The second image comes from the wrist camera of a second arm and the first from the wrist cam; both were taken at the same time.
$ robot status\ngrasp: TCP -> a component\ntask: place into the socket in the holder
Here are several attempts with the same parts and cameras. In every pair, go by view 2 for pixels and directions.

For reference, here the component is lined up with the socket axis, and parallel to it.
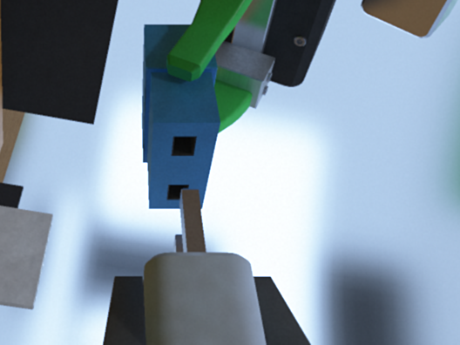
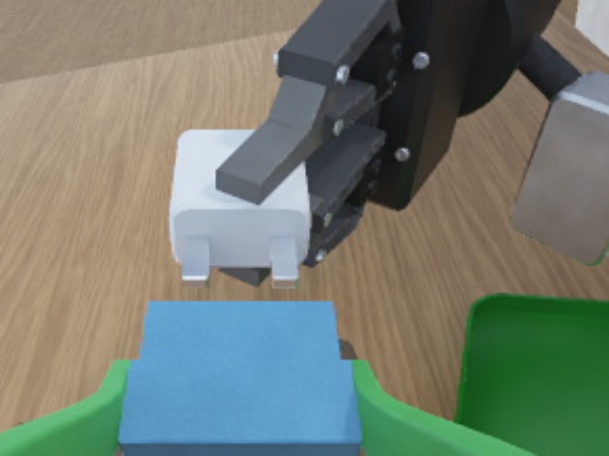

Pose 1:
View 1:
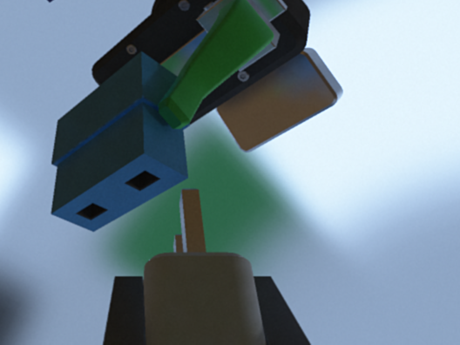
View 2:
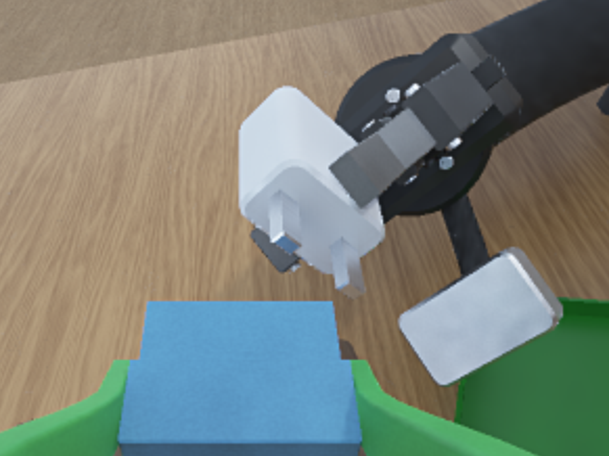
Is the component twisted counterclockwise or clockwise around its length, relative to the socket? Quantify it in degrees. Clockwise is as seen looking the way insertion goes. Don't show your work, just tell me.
42.1 deg counterclockwise

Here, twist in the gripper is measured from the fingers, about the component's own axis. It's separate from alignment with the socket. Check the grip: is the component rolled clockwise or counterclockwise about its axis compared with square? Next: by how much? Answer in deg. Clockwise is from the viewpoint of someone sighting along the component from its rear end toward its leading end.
0.0 deg

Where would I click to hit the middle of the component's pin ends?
(320, 269)

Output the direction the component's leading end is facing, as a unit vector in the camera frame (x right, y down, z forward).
[0.00, 0.72, -0.70]

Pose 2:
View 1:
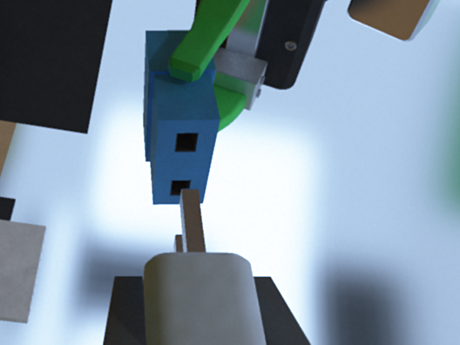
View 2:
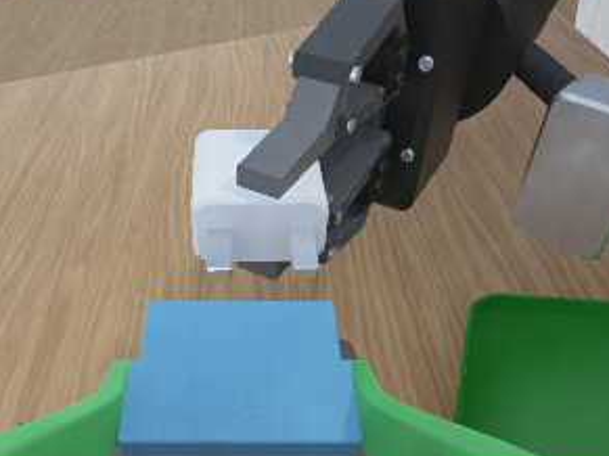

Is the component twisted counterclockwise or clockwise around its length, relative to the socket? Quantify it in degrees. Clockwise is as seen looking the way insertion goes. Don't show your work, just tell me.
0.2 deg counterclockwise

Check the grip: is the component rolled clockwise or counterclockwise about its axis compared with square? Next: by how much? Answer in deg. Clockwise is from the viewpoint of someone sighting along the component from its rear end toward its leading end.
0.0 deg

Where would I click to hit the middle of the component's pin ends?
(262, 274)

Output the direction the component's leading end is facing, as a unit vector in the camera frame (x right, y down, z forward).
[0.02, 0.70, -0.72]

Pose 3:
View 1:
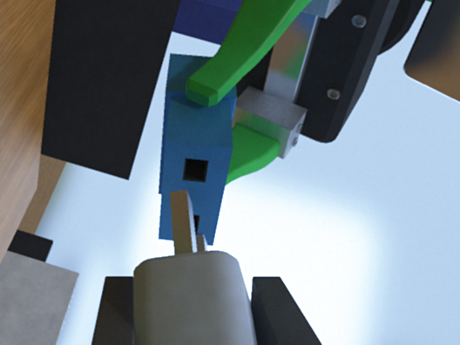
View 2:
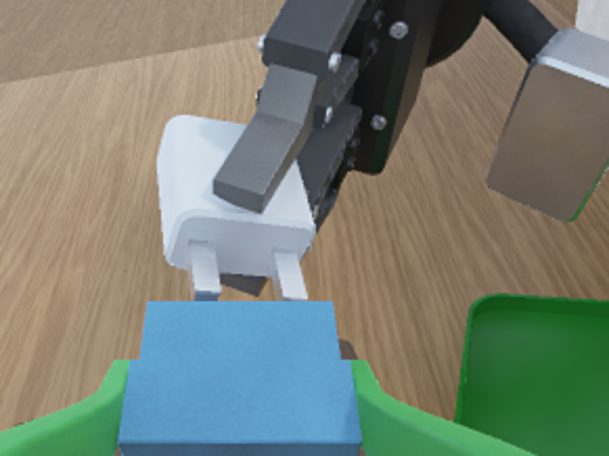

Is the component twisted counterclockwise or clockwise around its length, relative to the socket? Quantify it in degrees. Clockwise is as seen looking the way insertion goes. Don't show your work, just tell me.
16.2 deg counterclockwise

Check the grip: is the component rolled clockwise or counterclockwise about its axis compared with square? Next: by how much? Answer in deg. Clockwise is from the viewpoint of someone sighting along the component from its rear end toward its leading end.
16.2 deg counterclockwise

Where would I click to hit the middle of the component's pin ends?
(250, 301)

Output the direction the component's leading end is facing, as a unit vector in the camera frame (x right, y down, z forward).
[0.13, 0.80, -0.59]

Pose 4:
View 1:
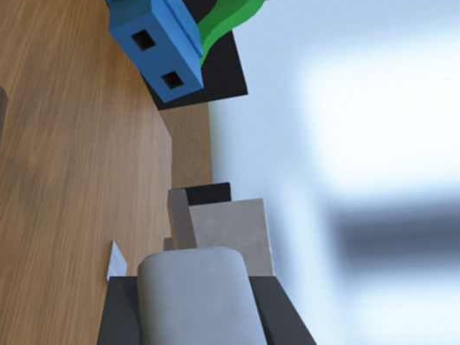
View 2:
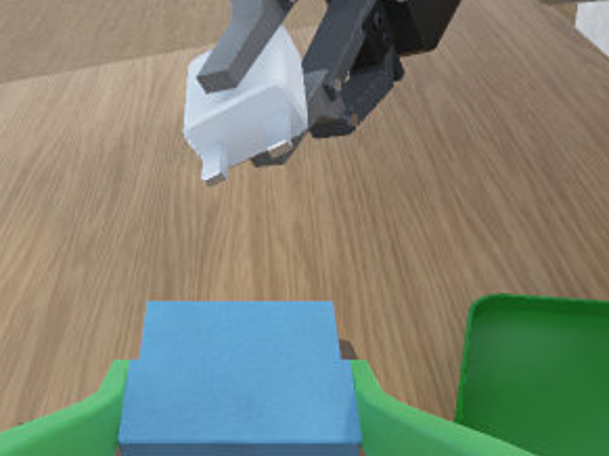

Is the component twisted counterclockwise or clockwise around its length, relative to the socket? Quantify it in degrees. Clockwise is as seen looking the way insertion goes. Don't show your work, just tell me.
30.3 deg clockwise

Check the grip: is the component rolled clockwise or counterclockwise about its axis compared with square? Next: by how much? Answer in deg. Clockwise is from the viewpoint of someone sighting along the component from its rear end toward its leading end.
0.1 deg counterclockwise

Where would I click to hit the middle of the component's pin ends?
(246, 165)

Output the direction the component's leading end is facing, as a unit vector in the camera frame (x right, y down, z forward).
[0.00, 0.78, -0.62]
